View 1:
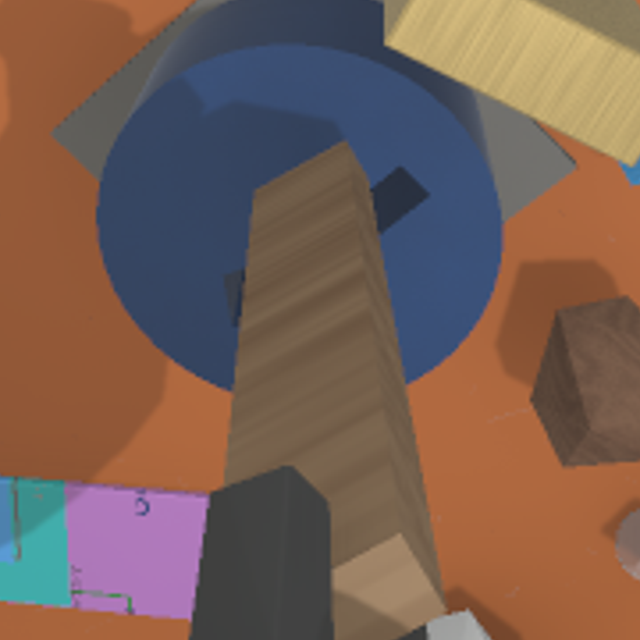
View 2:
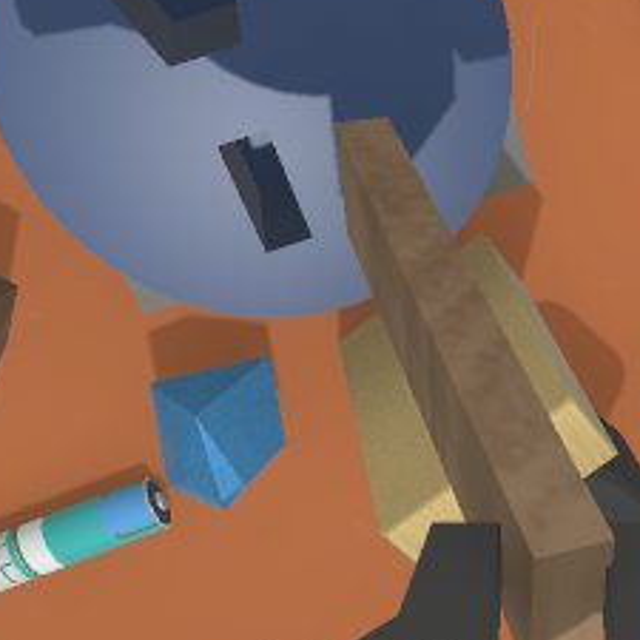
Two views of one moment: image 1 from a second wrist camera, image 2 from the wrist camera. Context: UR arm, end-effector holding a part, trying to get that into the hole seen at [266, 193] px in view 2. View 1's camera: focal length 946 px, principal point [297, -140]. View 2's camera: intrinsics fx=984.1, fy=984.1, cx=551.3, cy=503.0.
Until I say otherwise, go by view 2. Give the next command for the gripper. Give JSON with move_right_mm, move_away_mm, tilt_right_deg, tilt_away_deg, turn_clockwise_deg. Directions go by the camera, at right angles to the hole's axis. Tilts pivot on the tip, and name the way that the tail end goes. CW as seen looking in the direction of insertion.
{"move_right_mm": -18.9, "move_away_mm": 4.1, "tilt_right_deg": -4, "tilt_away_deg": -9, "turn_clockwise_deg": -14}
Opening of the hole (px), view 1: [378, 209]
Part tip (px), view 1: [311, 184]
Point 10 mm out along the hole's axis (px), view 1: [378, 236]
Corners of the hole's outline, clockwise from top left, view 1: [327, 223], [400, 165], [430, 195], [356, 253]
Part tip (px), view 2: [366, 177]
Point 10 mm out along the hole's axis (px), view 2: [269, 213]
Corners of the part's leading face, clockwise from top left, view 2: [334, 122], [388, 116], [395, 227], [347, 234]
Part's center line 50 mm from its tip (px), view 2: [441, 336]
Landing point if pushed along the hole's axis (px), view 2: [359, 155]
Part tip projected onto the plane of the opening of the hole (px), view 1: [315, 154]
